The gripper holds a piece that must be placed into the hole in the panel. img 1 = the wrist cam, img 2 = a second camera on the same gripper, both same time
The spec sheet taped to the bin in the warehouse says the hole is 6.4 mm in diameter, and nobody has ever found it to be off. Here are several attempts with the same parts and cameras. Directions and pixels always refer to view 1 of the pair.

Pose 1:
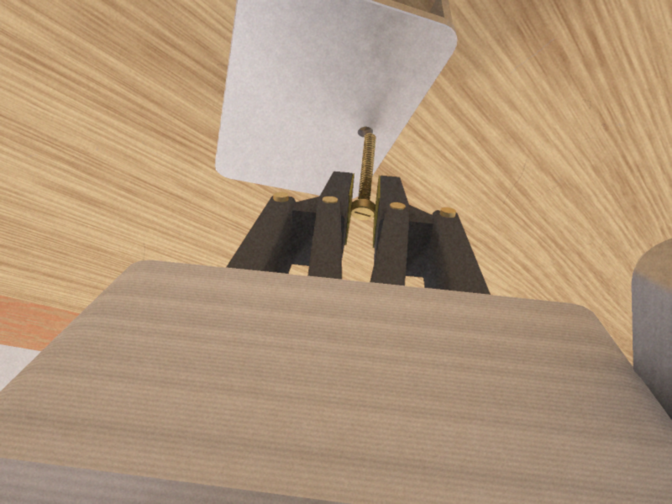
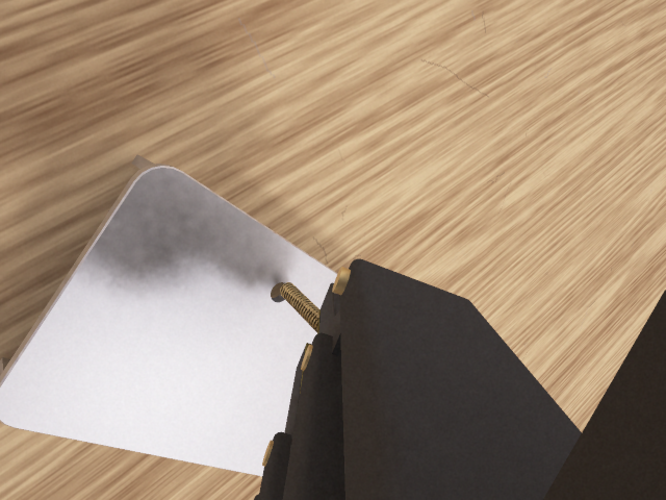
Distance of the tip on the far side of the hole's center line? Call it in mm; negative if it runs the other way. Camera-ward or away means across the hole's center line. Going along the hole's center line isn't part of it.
+0.5
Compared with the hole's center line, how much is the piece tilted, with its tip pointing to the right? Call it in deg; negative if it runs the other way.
+6
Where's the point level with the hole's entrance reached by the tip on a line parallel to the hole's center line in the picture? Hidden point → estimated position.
(370, 132)
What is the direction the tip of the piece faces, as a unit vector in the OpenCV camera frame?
[0.11, -0.88, 0.45]

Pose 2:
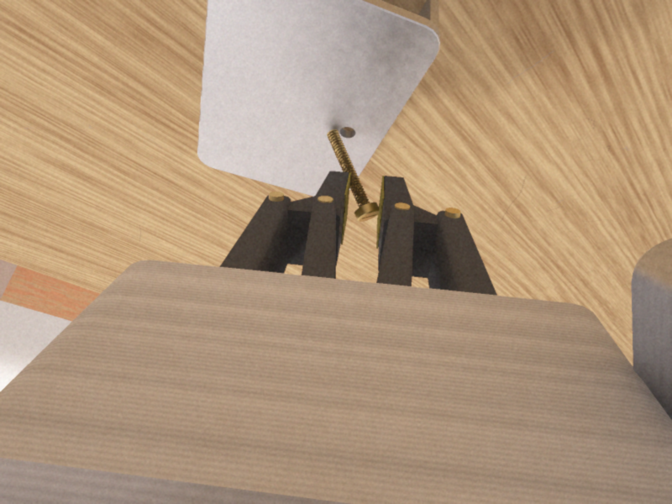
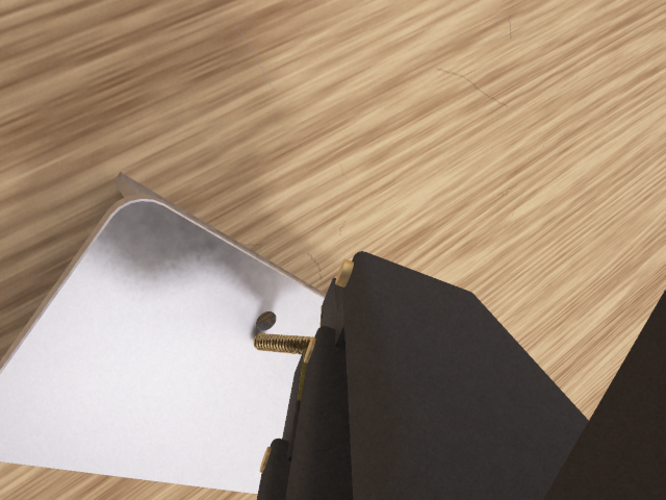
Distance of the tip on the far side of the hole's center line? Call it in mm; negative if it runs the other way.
-0.1
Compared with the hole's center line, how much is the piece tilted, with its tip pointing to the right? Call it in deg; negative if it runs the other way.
-30
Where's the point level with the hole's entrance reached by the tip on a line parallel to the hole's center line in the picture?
(332, 130)
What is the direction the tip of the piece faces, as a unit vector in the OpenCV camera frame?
[-0.38, -0.90, 0.21]

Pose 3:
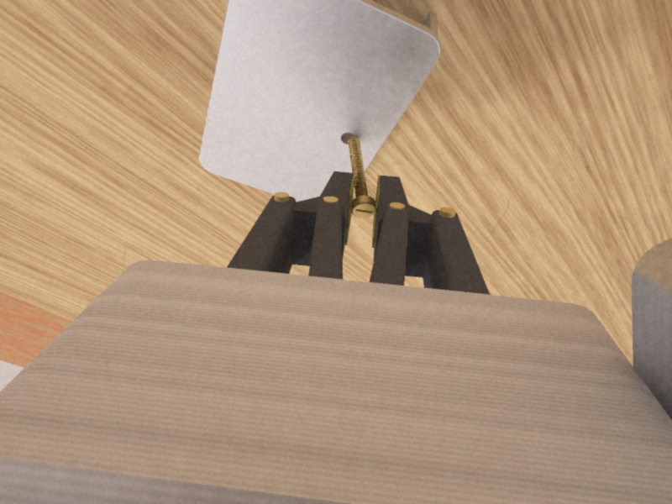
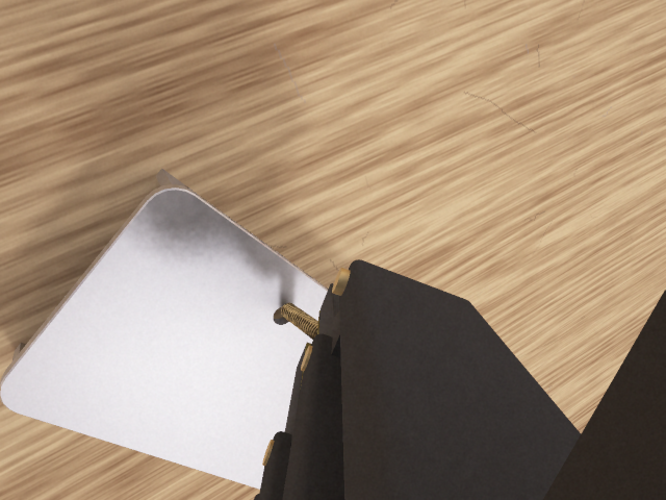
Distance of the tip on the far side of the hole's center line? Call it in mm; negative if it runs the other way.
+0.3
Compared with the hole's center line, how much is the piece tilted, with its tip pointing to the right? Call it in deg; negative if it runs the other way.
-11
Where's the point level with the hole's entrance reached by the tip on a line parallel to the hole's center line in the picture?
(353, 139)
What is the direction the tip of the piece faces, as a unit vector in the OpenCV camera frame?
[-0.08, -0.83, 0.55]

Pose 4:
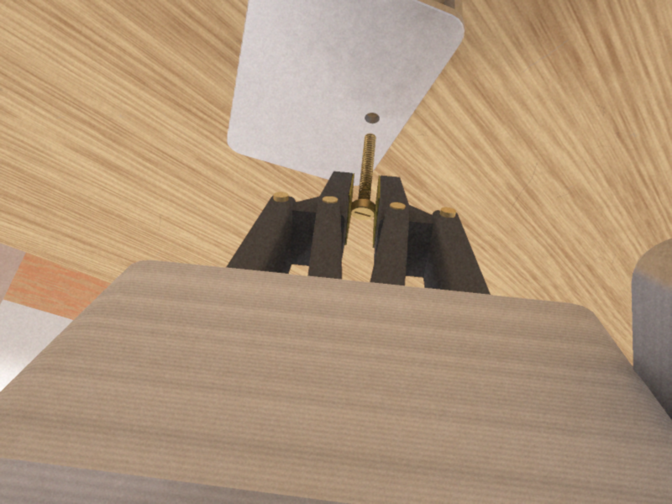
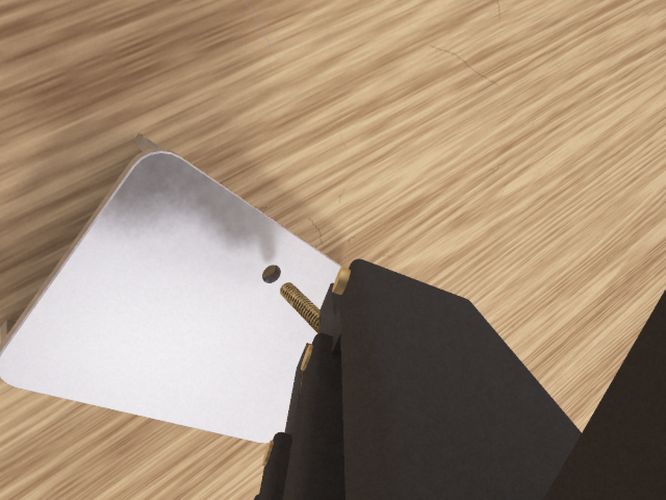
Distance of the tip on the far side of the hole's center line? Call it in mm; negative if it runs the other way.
0.0
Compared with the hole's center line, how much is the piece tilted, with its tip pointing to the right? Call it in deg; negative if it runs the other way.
0
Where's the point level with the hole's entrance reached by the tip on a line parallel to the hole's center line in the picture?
(372, 118)
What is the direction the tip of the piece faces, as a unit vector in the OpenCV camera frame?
[0.11, -0.88, 0.45]

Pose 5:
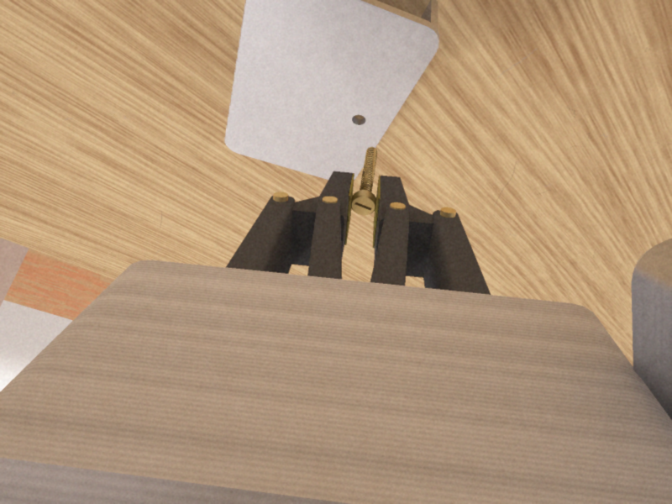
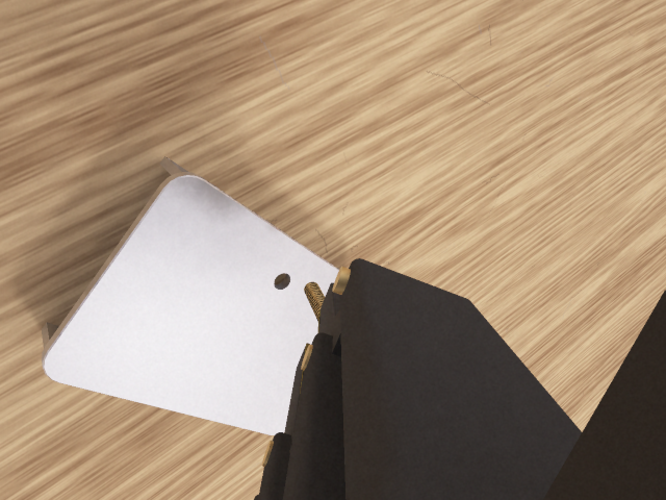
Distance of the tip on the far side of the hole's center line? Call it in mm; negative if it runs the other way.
-3.3
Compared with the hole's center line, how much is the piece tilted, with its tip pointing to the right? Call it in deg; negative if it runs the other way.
+2
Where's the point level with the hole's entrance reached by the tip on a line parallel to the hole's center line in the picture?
(375, 116)
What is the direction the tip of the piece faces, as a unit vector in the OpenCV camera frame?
[0.15, -0.70, 0.70]

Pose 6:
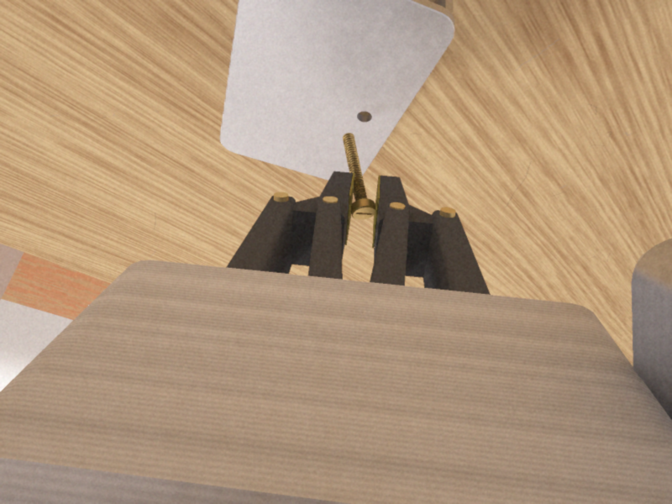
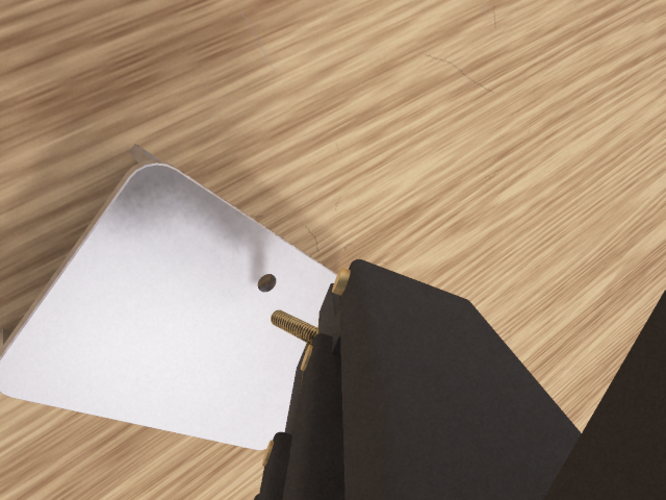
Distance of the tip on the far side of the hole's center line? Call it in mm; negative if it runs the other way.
+0.2
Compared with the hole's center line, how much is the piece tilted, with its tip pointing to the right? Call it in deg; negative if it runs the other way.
-15
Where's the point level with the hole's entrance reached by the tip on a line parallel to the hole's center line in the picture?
(350, 115)
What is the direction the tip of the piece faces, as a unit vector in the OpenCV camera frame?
[-0.14, -0.88, 0.45]
